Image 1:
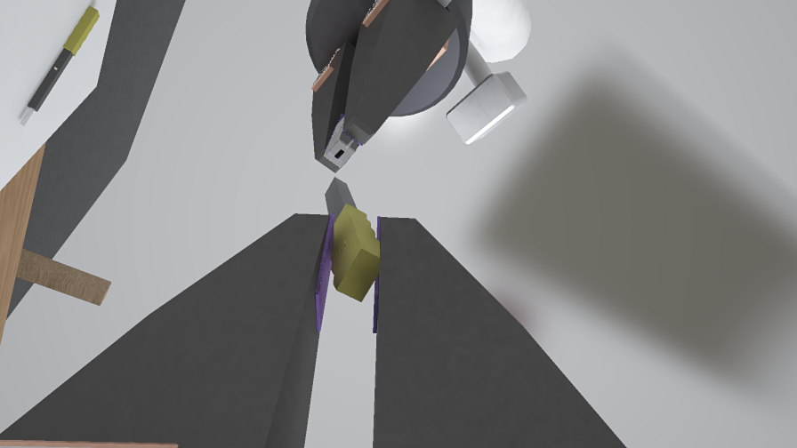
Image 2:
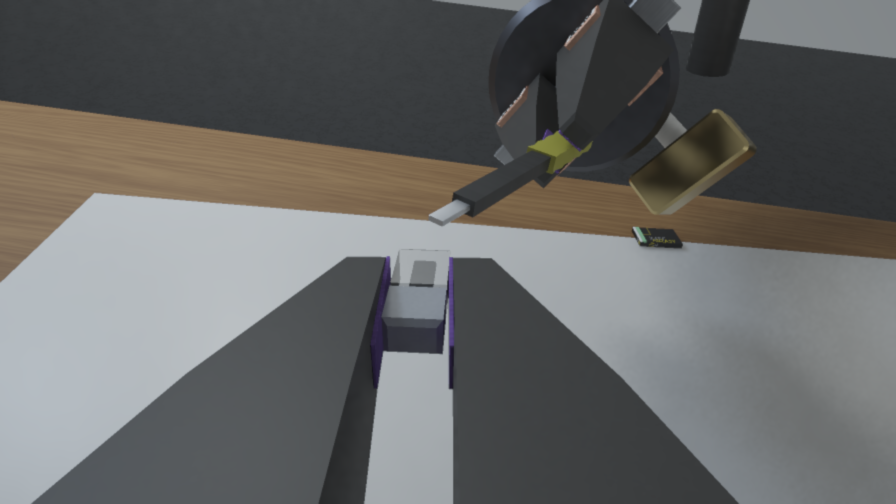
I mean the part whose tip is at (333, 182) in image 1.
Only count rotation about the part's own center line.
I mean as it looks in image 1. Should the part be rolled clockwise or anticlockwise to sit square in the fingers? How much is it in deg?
Anticlockwise, 28.6 degrees

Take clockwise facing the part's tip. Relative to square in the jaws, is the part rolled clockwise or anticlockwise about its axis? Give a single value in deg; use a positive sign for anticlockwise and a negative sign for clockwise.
28.6

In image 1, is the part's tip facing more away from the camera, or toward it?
Away
